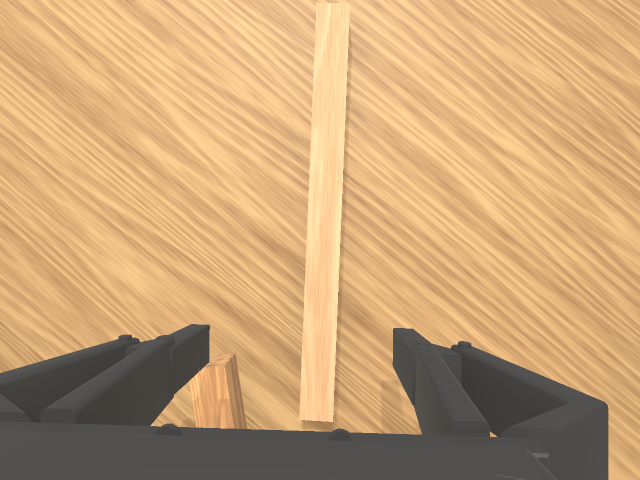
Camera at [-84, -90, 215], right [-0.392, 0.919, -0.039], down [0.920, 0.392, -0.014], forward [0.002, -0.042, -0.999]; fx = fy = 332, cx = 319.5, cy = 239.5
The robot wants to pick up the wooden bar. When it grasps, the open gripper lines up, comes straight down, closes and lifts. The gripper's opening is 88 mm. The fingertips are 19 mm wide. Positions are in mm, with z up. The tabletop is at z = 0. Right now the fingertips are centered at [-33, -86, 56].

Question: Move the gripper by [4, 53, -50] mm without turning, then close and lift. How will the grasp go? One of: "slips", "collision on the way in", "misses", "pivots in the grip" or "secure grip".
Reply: collision on the way in

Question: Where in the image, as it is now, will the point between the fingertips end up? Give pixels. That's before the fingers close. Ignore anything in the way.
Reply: [383, 361]
